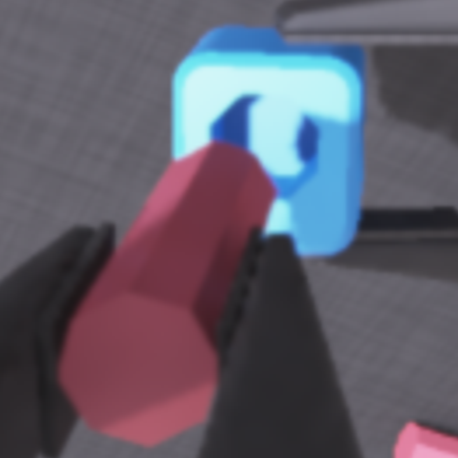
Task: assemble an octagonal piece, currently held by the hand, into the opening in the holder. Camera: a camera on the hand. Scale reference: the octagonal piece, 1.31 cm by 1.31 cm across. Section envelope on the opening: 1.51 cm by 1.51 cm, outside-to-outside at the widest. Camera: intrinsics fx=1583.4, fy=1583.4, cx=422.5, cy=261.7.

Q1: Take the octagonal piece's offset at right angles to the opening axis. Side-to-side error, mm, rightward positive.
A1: -3 mm
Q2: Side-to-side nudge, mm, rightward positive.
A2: 3 mm
